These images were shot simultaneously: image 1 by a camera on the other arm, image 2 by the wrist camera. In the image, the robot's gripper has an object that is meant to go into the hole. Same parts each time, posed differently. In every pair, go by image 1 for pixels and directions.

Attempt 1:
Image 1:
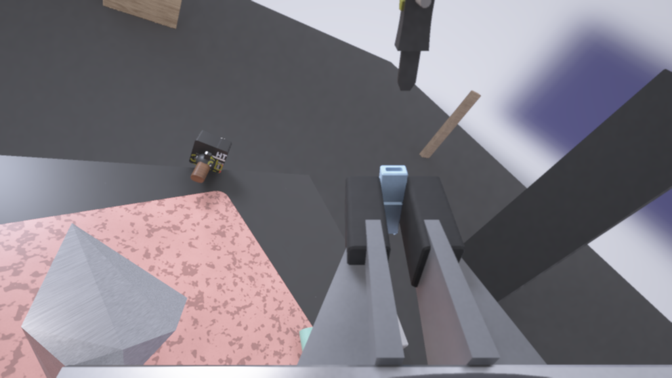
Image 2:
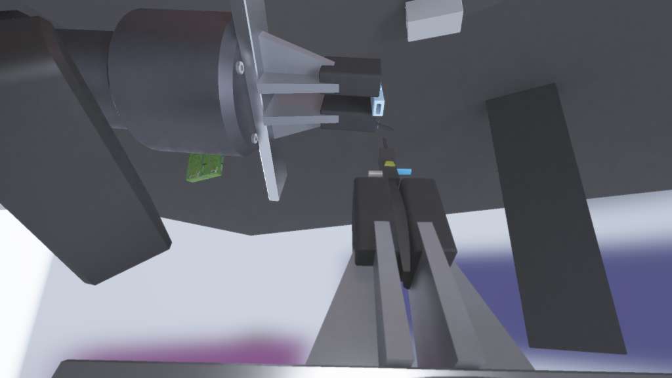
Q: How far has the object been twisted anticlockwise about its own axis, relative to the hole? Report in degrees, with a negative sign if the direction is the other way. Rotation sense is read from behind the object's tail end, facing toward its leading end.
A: 0

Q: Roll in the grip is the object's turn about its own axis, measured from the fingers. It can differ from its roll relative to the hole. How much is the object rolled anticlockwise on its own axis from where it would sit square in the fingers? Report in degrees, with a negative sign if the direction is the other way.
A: 0

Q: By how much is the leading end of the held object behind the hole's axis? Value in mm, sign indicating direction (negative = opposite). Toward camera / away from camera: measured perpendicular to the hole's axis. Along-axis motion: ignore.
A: 0.0

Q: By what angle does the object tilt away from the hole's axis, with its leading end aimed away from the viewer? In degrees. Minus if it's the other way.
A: 0

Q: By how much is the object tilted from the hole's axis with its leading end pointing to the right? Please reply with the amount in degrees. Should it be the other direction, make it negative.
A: 0

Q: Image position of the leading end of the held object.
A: (405, 90)

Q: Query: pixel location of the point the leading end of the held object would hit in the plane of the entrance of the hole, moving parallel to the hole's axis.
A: (394, 169)

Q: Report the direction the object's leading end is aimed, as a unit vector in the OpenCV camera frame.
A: [0.00, 0.78, 0.63]

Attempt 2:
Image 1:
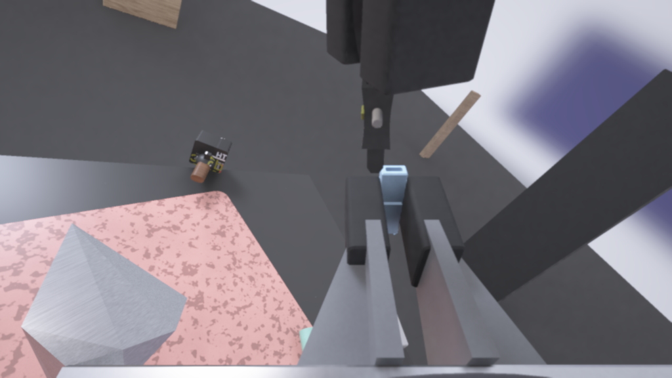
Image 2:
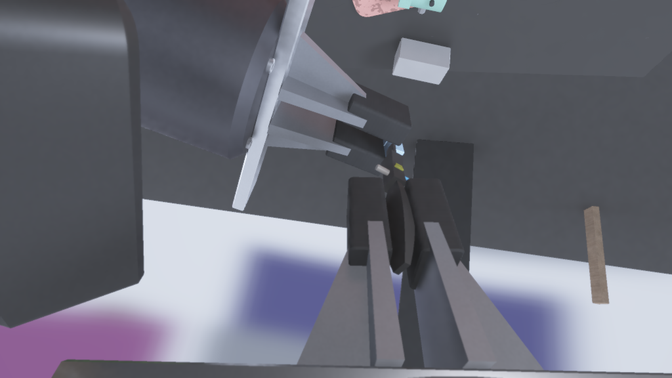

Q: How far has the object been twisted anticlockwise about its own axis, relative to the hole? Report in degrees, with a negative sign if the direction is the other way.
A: -6

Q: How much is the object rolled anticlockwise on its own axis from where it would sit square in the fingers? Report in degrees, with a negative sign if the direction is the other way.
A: -28

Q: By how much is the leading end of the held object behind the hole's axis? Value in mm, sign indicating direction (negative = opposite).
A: -7.3

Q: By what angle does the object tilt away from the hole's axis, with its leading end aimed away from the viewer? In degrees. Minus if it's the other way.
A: 6

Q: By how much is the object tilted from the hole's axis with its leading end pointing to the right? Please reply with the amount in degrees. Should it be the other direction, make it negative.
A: 2

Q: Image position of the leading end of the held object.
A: (374, 172)

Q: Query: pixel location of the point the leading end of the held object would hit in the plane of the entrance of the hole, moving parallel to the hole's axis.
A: (373, 182)

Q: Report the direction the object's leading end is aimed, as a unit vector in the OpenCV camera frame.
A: [0.06, 0.71, 0.70]

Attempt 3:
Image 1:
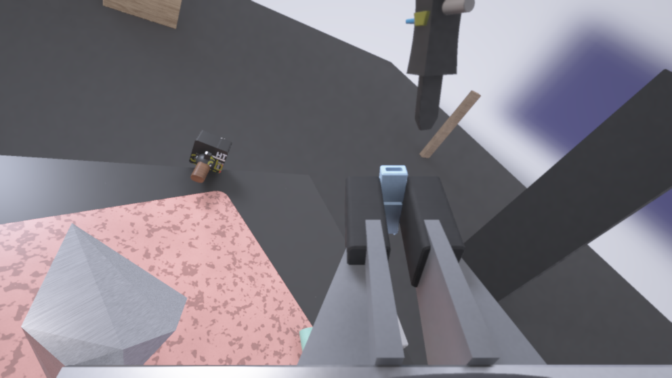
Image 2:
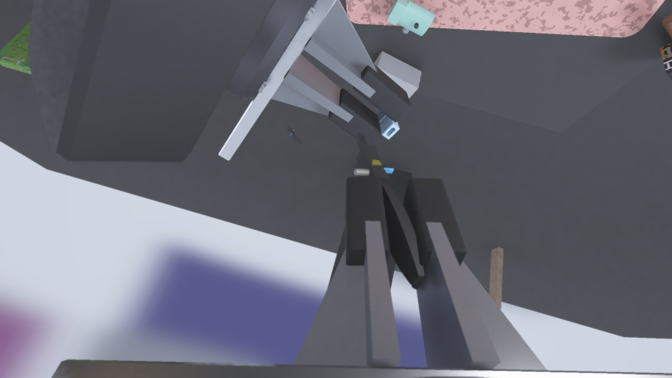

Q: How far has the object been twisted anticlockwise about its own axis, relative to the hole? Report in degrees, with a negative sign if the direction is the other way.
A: 23

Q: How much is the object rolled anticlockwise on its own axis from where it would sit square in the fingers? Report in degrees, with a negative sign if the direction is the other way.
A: -15

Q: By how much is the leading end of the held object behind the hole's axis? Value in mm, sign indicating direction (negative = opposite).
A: -21.2

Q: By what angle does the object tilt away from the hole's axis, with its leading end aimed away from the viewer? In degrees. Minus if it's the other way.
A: -13

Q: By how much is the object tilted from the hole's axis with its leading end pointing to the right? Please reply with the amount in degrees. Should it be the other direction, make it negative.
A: 4

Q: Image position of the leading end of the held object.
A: (424, 129)

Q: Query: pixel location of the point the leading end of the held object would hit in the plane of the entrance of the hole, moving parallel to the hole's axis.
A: (406, 222)

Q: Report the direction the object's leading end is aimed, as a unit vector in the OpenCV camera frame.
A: [0.01, 0.91, 0.42]

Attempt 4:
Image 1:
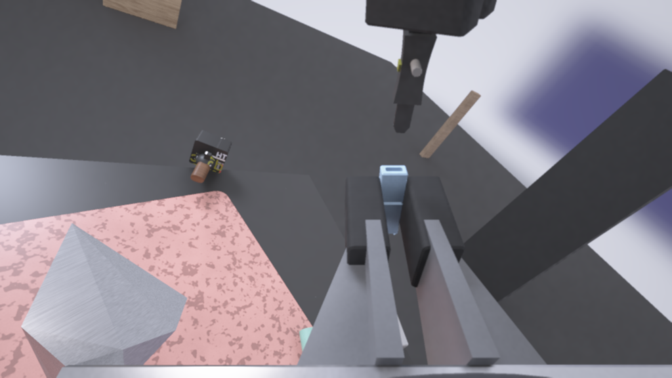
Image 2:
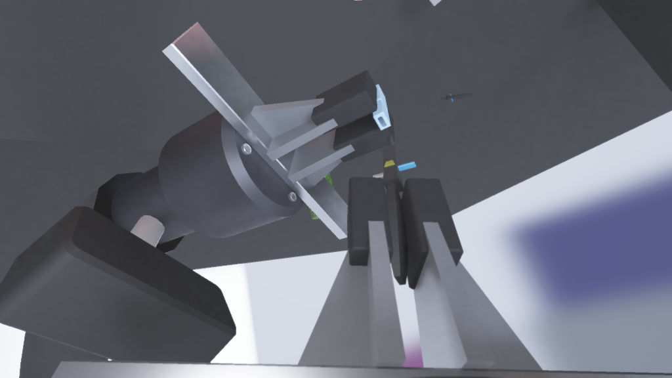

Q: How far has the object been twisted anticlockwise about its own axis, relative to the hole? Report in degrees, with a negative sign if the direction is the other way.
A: -5

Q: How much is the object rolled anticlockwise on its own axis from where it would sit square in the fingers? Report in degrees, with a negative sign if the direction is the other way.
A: 26

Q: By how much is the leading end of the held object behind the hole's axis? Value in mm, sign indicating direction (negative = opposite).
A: 2.1

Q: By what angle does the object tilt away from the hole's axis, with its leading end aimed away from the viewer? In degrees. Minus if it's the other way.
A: 4

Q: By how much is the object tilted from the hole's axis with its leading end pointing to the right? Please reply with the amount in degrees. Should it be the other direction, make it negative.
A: -3

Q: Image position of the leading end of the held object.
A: (400, 132)

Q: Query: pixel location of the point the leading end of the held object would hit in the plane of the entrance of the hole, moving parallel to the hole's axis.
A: (395, 165)

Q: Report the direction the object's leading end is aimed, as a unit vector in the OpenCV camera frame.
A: [-0.03, 0.72, 0.69]

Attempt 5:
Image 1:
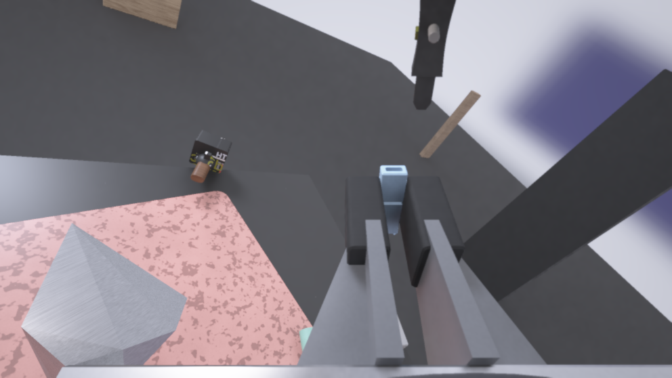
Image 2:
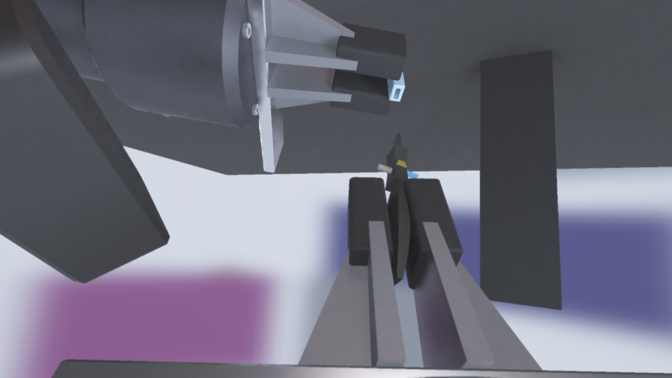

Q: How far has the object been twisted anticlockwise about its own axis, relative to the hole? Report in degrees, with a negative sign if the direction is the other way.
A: -11

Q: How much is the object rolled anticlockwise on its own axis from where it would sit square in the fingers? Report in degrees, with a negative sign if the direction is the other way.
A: -18

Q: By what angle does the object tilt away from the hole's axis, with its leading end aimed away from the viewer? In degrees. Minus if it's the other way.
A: 7

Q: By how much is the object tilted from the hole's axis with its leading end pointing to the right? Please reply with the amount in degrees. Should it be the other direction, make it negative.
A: 2

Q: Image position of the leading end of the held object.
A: (421, 109)

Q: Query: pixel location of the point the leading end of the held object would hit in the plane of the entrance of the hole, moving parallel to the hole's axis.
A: (410, 169)

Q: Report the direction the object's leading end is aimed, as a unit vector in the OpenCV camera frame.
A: [0.06, 0.71, 0.70]
